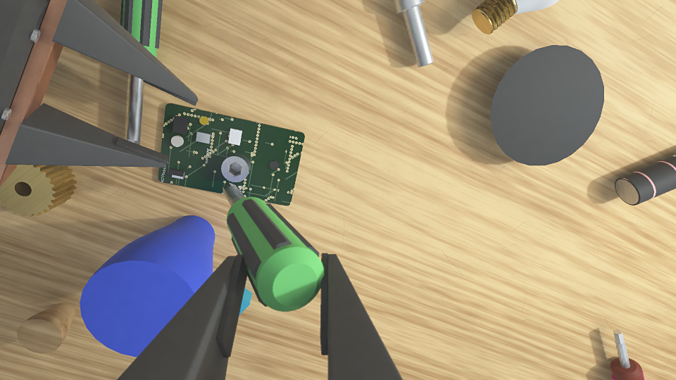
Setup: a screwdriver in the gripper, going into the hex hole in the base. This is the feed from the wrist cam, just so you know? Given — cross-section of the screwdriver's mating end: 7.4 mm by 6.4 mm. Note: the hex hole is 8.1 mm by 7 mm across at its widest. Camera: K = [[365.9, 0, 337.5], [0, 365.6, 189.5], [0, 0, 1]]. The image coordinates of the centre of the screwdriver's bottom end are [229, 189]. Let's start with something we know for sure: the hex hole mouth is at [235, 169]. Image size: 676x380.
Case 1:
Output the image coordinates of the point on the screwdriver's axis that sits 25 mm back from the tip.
[236, 200]
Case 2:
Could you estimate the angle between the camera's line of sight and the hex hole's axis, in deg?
17.4
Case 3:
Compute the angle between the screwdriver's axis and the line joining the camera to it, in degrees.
14.0
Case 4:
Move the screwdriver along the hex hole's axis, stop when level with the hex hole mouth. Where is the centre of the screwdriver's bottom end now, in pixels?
[239, 172]
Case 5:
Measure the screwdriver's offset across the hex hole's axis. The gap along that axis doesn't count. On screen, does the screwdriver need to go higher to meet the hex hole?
Yes
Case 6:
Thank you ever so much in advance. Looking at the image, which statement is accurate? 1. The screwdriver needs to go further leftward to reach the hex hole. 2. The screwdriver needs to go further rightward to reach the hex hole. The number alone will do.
1
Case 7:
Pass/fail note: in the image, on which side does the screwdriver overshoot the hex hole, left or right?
Right
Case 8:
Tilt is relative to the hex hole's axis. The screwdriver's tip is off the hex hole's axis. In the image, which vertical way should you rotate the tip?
Up
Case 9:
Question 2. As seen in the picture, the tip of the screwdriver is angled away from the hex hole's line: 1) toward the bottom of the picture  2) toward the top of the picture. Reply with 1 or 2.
1
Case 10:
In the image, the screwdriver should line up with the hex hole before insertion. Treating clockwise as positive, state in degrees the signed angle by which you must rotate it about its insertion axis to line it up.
+14.2°
